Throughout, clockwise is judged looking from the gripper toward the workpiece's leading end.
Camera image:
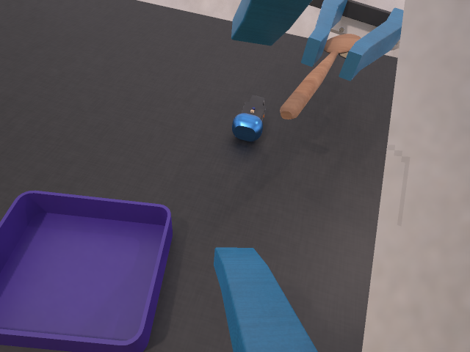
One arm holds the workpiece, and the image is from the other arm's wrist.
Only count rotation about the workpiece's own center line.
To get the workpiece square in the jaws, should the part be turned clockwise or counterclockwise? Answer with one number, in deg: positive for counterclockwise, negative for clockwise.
+18
